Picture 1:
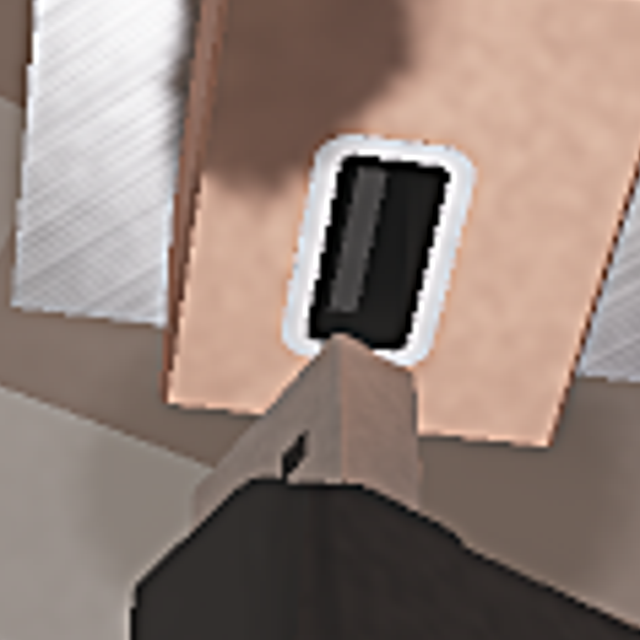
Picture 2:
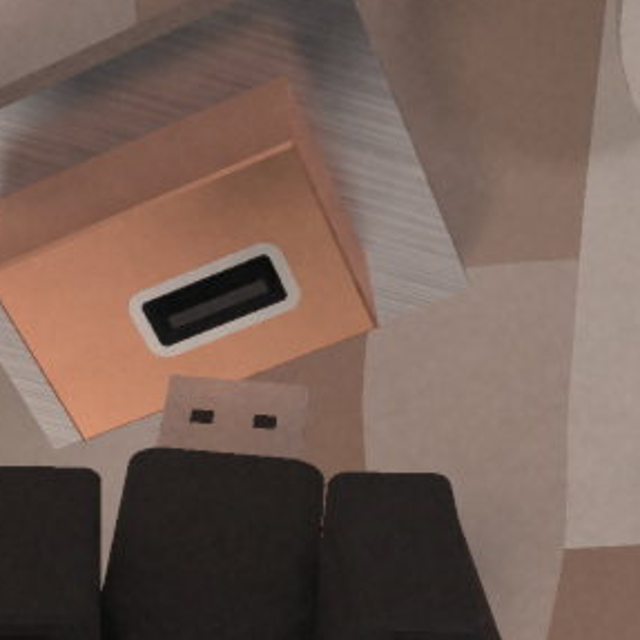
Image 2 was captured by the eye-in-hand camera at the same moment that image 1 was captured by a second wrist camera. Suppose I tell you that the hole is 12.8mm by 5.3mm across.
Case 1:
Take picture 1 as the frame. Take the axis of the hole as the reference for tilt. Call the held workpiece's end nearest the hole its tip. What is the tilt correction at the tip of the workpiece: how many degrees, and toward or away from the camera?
8° toward the camera
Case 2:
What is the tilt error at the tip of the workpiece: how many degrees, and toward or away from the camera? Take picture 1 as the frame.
8° away from the camera
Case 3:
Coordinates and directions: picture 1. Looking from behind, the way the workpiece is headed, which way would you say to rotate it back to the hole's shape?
Counterclockwise.
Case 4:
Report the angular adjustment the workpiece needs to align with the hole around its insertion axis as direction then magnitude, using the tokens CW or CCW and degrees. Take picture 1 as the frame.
CCW 26
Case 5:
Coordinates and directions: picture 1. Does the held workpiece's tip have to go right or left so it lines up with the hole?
Right
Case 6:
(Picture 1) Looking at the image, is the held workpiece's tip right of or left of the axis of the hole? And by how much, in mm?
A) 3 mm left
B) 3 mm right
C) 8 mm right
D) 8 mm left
A
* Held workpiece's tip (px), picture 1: [302, 433]
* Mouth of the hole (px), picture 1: [375, 255]
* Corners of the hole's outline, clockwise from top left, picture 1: [341, 151], [452, 166], [406, 352], [303, 339]
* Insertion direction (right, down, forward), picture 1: [-0.02, -0.81, 0.59]
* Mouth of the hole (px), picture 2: [214, 301]
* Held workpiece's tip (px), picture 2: [237, 398]
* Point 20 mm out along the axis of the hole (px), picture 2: [219, 427]
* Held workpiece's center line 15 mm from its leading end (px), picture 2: [222, 512]
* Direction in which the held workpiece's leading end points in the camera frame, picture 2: [0.13, -0.67, 0.73]
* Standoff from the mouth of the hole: 12 mm
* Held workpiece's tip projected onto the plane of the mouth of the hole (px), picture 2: [233, 327]
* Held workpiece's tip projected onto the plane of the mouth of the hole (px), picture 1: [306, 254]
